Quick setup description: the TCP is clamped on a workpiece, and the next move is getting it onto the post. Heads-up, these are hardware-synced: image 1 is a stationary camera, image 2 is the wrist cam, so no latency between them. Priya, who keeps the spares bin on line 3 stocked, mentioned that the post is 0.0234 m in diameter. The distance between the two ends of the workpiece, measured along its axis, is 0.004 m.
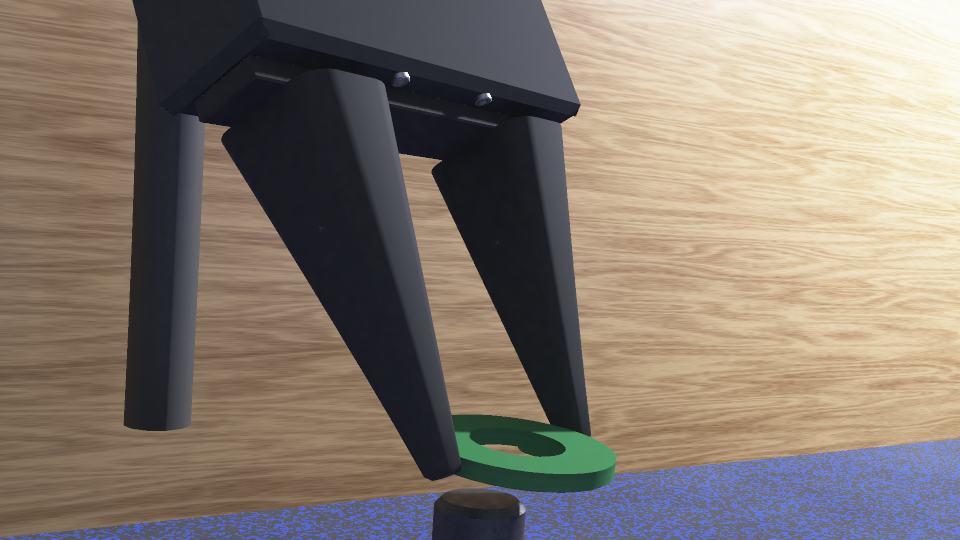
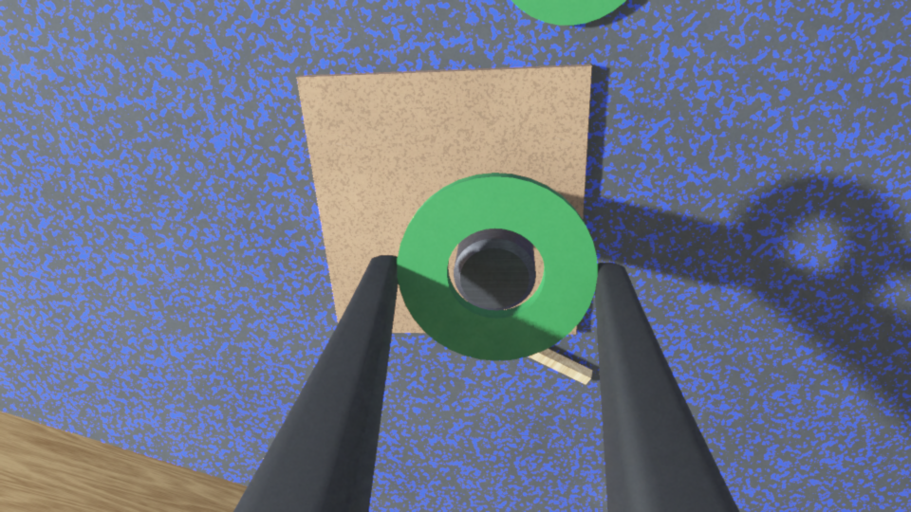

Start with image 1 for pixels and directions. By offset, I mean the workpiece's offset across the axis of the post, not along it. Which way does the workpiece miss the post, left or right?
right

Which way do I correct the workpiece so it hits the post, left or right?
left

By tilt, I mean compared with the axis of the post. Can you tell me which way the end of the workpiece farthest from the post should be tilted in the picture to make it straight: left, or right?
Left

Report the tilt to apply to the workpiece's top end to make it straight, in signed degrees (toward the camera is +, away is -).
-3°

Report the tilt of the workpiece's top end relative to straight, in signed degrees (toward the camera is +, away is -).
+3°

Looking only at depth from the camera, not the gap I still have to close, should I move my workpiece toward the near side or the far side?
Toward the far side.

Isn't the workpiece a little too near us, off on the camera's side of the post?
Yes
